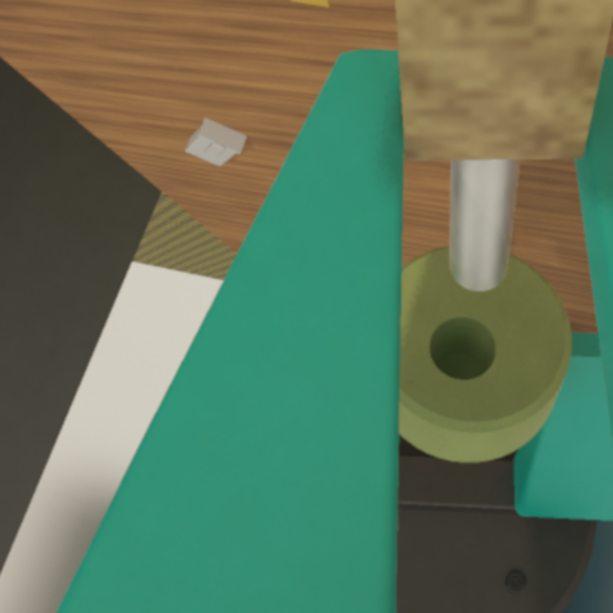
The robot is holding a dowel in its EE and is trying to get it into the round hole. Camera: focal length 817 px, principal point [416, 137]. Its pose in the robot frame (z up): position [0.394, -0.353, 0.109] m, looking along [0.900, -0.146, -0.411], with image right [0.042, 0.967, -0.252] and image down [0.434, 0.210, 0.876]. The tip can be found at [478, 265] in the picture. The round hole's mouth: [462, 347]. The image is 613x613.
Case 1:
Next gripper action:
Swing the dowel's back end 2° to the right, pivoting on its tip. Move the dowel 3 mm nearer to the camera. Then slide it straight in.

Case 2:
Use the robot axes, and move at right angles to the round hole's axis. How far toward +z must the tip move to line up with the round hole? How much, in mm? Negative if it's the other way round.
+3

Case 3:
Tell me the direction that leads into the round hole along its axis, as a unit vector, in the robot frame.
[0.97, 0.00, 0.22]

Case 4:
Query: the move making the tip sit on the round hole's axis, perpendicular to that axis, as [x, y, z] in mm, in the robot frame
[-0.8, -0.3, 3.4]

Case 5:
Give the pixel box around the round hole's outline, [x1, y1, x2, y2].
[429, 317, 495, 379]

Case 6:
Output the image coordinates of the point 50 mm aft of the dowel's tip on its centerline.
[494, 8]

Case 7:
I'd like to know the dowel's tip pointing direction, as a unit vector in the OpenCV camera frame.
[0.03, 0.62, 0.78]

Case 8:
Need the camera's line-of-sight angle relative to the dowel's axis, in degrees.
30°

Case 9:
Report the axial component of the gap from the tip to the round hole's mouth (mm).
21 mm

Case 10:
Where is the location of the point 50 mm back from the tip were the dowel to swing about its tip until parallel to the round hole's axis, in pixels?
[517, 9]

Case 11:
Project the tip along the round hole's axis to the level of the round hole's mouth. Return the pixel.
[468, 329]
